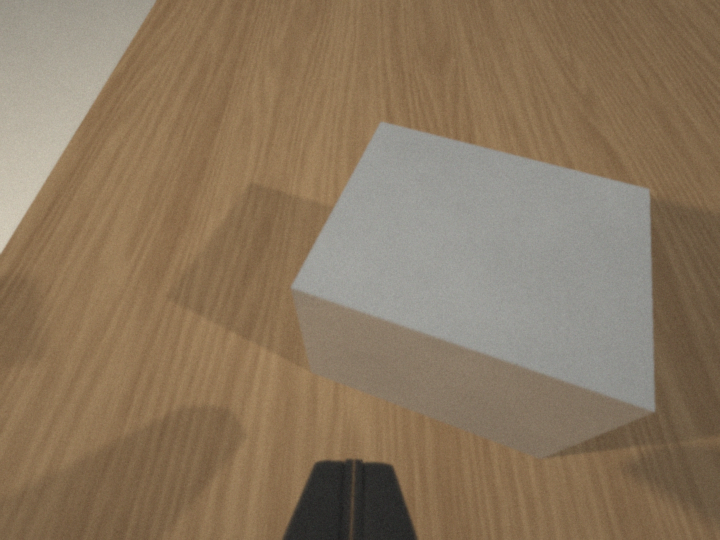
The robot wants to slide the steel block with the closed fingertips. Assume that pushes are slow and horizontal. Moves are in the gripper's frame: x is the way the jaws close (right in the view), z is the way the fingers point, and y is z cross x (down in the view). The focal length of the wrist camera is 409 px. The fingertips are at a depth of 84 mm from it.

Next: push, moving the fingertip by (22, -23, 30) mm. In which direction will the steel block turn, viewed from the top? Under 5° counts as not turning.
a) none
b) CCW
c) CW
a

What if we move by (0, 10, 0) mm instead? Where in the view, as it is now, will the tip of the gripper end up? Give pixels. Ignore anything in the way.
(352, 512)

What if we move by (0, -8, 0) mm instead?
(354, 442)

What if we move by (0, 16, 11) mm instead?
(352, 489)
